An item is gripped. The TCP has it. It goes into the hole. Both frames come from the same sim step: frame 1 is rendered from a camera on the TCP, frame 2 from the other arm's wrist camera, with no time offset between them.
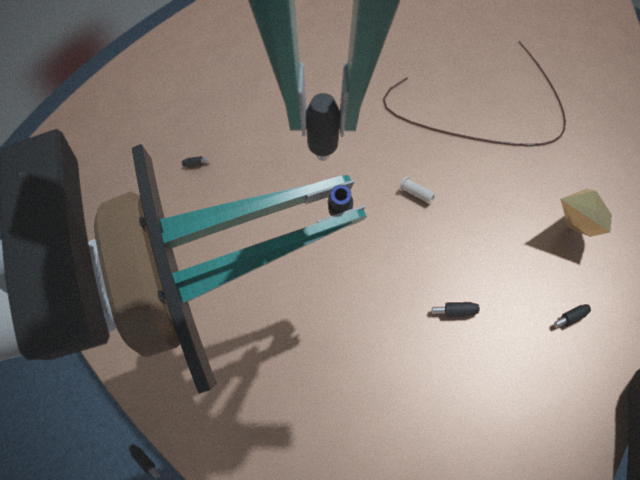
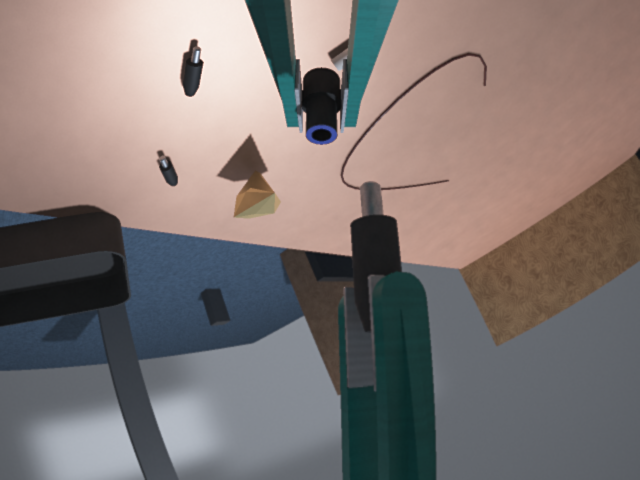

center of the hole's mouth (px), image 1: (340, 194)
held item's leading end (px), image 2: (369, 184)
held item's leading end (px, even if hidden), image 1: (322, 155)
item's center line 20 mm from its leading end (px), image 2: (376, 258)
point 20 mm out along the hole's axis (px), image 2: (321, 193)

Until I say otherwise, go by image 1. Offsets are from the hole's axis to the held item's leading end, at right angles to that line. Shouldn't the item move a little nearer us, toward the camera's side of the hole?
Yes
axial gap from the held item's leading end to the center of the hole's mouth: 18.9 mm
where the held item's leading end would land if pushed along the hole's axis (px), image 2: (365, 128)
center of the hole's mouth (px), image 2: (321, 135)
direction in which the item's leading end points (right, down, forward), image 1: [0.00, 0.22, 0.98]
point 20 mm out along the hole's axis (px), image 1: (341, 179)
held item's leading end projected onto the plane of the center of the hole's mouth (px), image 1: (324, 172)
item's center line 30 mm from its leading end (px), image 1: (323, 115)

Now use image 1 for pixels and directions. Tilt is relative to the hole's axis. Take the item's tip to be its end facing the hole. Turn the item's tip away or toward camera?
away
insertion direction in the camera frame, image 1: [0.04, 0.17, 0.98]

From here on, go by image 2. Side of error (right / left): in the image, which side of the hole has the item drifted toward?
Right

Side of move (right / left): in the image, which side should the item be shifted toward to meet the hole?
Left
